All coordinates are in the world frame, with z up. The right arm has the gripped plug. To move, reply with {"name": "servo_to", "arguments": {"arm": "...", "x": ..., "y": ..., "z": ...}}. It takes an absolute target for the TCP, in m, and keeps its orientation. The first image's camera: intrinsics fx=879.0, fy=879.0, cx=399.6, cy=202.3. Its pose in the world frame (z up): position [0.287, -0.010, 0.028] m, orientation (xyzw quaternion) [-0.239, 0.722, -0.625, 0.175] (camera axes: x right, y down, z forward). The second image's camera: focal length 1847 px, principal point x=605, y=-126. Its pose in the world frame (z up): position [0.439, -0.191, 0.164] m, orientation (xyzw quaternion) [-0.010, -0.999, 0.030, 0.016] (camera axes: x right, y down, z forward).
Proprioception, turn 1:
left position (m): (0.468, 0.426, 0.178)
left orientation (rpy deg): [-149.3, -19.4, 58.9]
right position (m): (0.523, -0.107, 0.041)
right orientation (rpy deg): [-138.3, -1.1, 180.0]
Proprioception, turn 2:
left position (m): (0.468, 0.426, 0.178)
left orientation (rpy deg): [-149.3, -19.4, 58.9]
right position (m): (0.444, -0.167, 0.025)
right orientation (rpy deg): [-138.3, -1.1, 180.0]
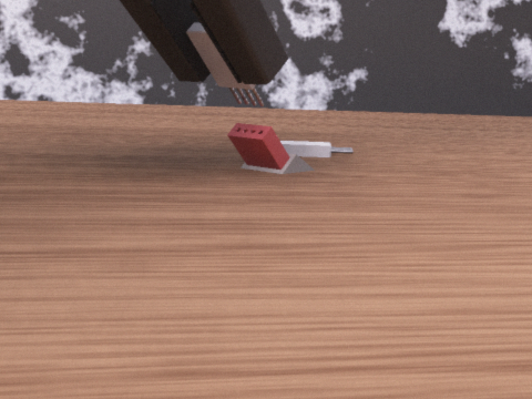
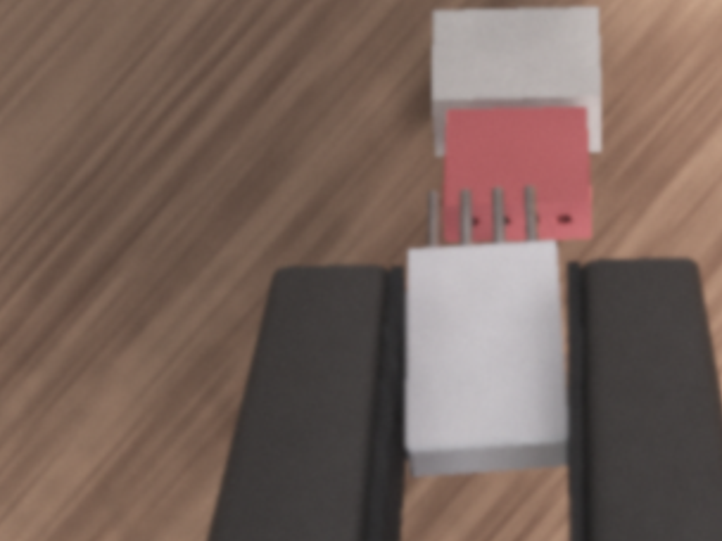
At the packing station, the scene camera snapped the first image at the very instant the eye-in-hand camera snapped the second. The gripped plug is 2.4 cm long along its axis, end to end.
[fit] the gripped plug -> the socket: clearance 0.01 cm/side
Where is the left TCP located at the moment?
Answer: (0.468, 0.426, 0.178)
